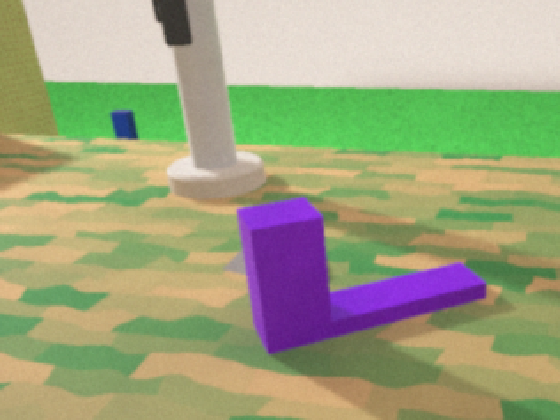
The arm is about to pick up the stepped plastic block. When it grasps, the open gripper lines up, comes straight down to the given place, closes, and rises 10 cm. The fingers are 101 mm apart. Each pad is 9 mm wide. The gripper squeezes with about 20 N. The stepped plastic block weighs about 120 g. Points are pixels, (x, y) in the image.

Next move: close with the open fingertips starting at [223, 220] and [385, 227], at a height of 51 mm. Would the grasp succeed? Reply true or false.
false
